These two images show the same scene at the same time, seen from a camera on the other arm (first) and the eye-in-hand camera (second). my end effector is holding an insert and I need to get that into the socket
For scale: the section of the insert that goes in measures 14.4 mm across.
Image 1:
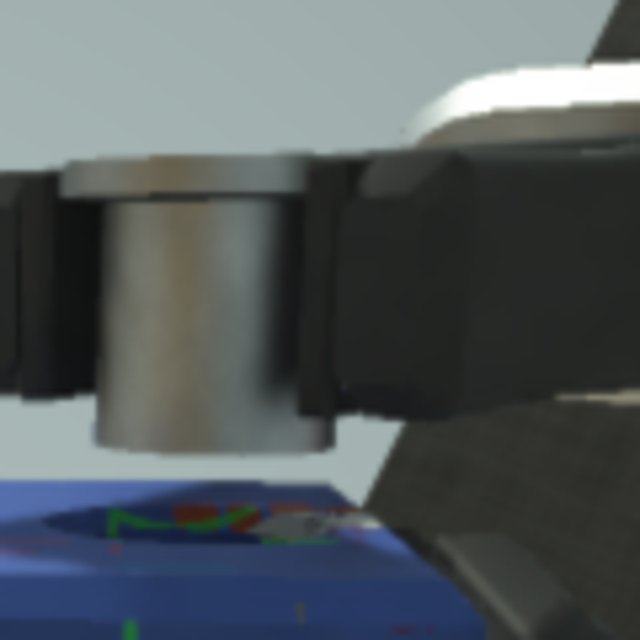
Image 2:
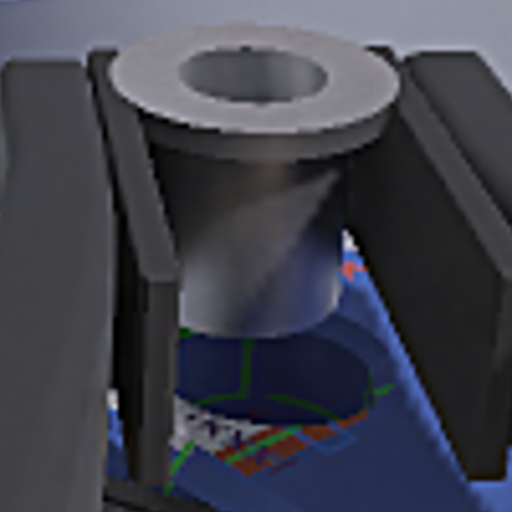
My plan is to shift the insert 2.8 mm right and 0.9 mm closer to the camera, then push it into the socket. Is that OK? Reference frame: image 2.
Yes. It's already straight, so go ahead.
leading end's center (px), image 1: (212, 444)
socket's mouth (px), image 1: (185, 522)
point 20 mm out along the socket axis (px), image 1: (202, 197)
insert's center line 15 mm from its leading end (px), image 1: (227, 191)
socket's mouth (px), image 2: (270, 359)
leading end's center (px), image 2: (237, 288)
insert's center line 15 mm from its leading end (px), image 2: (250, 98)
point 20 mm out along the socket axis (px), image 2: (292, 108)
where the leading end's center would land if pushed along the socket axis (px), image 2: (232, 349)
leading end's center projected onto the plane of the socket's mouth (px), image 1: (207, 529)
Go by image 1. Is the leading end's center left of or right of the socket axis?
right
